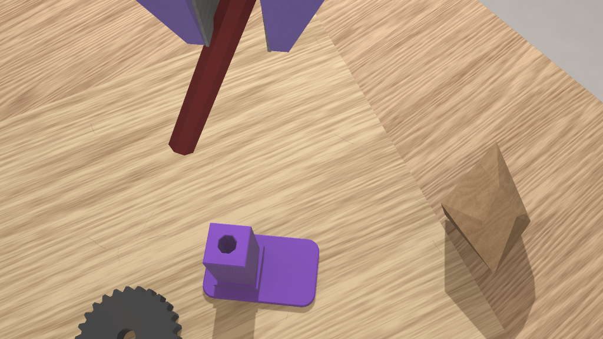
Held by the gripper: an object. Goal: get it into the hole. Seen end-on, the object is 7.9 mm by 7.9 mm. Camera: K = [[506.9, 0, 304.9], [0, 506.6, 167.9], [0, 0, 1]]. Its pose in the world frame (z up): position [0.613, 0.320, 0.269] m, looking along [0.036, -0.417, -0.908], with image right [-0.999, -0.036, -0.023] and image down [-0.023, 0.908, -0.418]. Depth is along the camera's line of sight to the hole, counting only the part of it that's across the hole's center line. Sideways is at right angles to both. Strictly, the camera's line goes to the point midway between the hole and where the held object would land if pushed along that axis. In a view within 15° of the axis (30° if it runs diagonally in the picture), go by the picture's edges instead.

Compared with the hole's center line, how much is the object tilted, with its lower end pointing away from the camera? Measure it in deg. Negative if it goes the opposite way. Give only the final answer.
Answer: -1
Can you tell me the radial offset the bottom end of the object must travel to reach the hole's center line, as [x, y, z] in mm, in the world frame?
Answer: [0.0, 5.9, 0.0]
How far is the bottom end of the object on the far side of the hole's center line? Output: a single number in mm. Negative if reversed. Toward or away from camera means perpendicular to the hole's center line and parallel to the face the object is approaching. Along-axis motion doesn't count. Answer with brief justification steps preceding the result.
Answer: Lower end at x=182, y=144, hole at x=227, y=244
Gap along the axis ≈ 89.9 mm
Pushed straight in, it lands at x=228, y=232
Its miss has a component of 9.9 px away from the camera
Scale that way ≈ 2.0 px/mm
Offset = 9.9 / 2.0 = 5.0 mm
So: 5.0
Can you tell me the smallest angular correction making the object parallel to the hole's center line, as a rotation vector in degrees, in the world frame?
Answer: [-18, 25, 0]
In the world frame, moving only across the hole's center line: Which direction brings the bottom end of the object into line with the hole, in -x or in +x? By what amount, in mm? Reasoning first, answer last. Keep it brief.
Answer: Move right ≈ -3.3 mm, along [-0.84, -0.55, 0.00]
Move away from the camera ≈ -4.9 mm, along [0.55, -0.84, 0.00]
x: -3.3 × -0.84 + -4.9 × 0.55 = 0.1 mm
So: +x, 0.1 mm
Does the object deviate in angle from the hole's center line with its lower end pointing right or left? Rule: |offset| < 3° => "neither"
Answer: left
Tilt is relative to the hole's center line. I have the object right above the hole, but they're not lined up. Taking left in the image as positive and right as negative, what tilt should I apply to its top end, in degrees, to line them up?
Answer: 31°
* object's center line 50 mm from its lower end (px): x=232, y=13
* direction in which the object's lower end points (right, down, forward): [-0.41, 0.62, 0.67]
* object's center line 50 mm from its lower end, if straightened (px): x=127, y=41
